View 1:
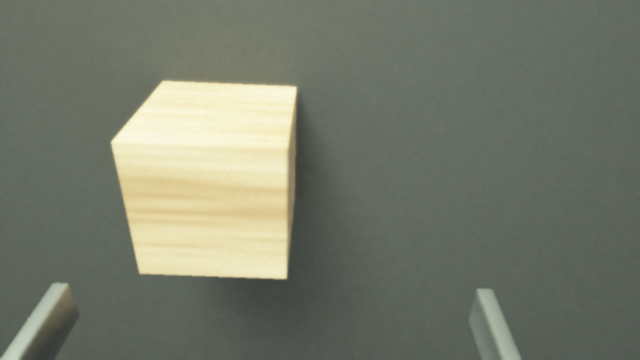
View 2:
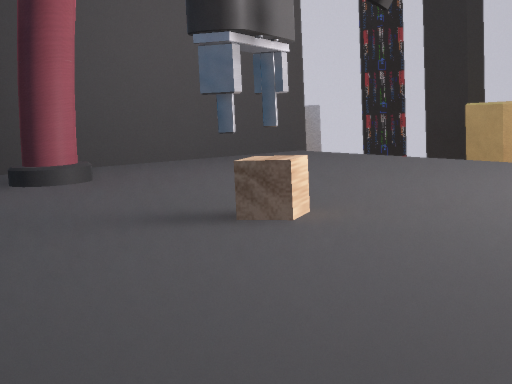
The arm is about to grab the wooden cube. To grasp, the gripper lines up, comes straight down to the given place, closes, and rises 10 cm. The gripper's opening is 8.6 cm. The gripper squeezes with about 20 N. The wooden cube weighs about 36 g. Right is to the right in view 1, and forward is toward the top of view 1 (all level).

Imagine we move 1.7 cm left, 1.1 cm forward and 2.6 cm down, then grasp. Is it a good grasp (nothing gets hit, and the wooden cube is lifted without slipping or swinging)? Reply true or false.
true
